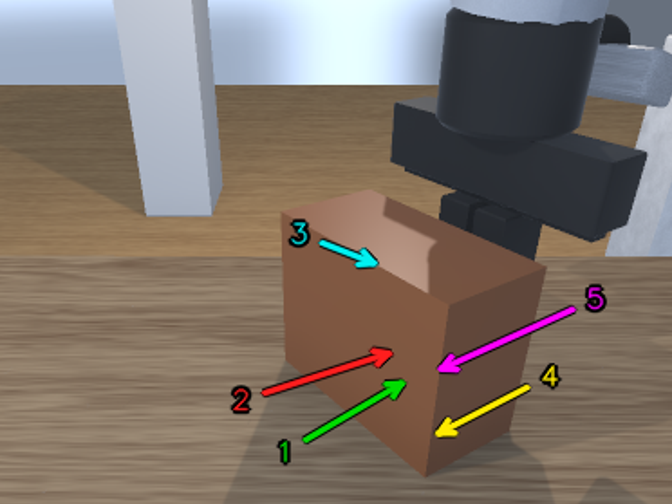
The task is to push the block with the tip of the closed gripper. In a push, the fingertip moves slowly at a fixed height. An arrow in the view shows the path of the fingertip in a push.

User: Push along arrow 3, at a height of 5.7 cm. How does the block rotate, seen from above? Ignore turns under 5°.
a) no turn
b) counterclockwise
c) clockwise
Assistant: c
